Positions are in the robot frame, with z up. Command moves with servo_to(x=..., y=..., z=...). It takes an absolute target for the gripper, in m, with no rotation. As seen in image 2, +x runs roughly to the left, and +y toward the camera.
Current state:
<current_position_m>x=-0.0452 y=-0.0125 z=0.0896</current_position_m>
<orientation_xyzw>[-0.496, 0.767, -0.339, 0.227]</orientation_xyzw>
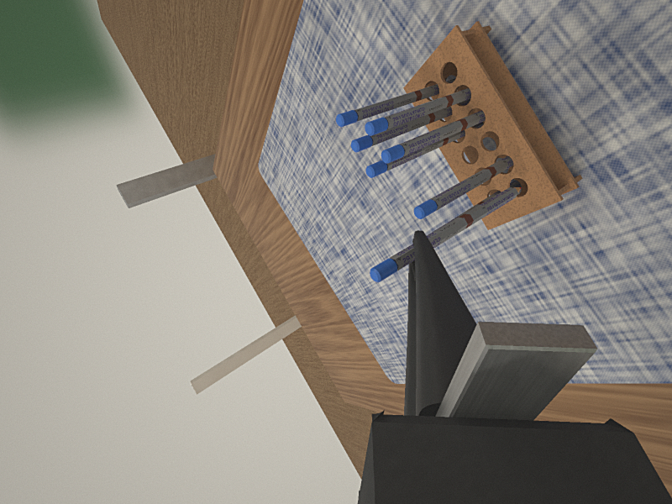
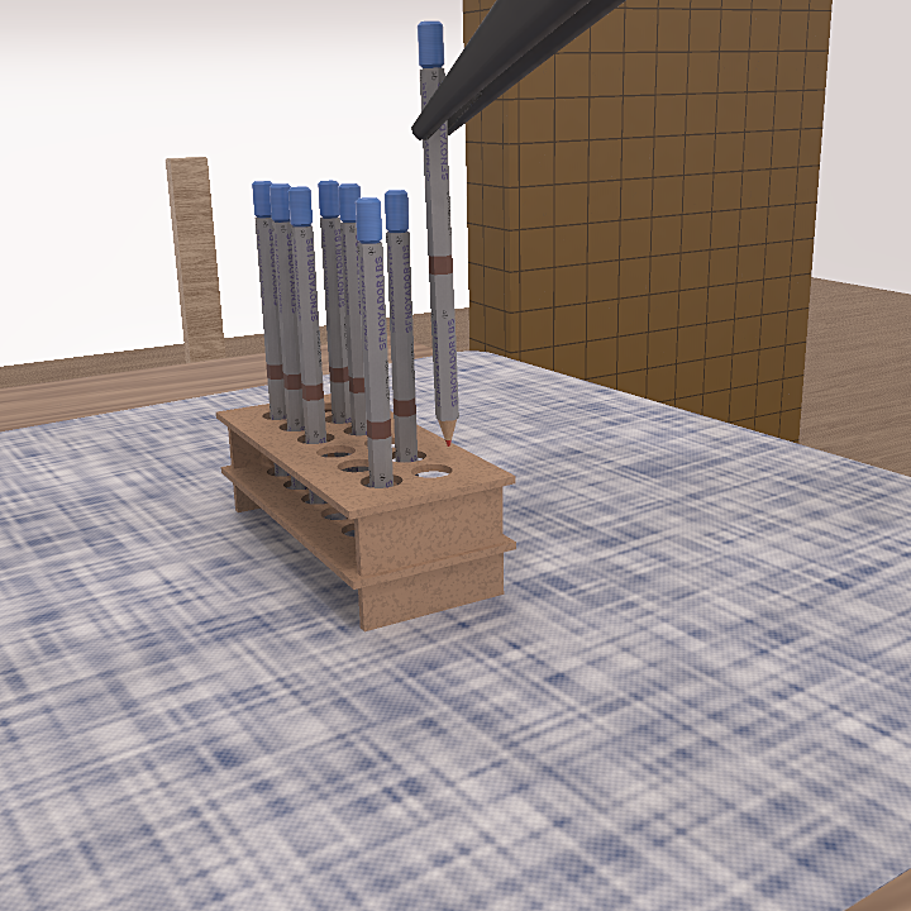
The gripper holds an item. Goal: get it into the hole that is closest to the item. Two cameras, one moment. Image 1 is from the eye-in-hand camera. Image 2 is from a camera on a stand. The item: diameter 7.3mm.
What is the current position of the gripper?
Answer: x=-0.0452 y=-0.0125 z=0.0896
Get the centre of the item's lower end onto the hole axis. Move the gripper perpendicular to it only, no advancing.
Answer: servo_to(x=-0.0396, y=-0.0100, z=0.0896)
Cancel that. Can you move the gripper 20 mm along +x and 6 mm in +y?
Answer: servo_to(x=-0.0252, y=-0.0065, z=0.0896)
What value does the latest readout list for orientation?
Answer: [-0.496, 0.767, -0.339, 0.227]
